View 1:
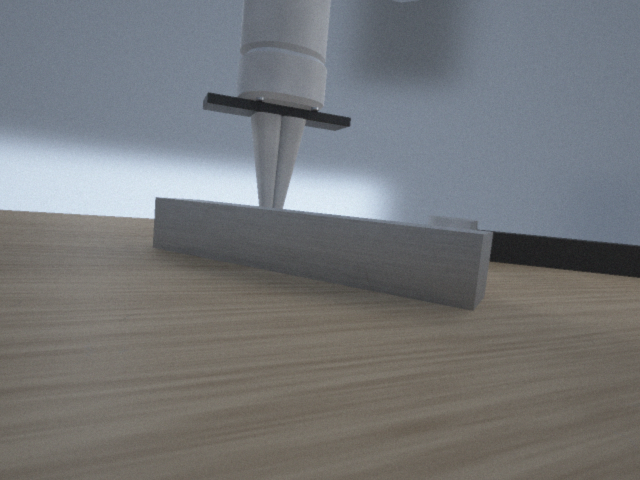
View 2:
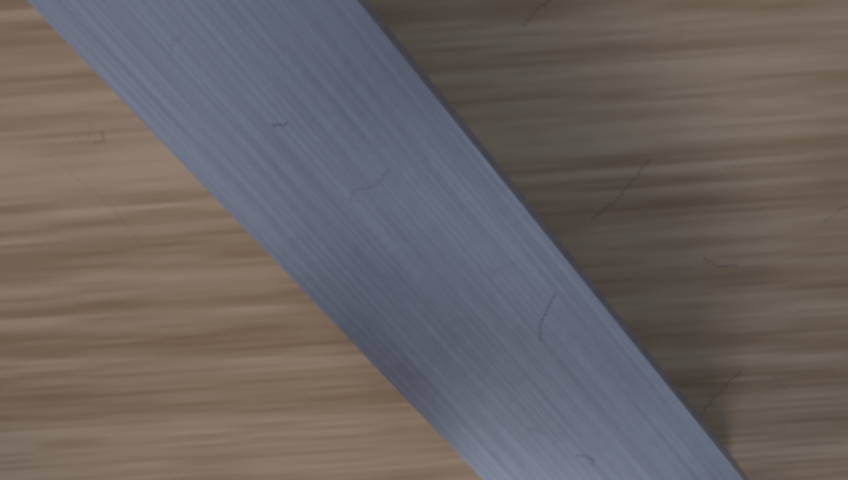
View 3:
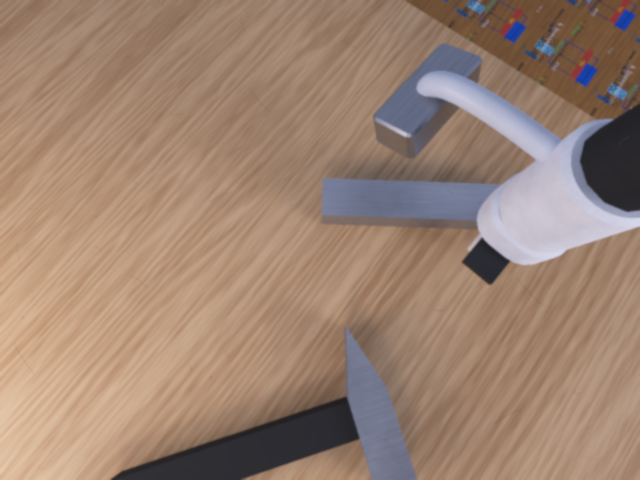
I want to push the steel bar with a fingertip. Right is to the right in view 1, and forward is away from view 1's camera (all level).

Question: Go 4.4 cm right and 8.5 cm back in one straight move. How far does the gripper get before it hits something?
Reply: About 2.4 cm
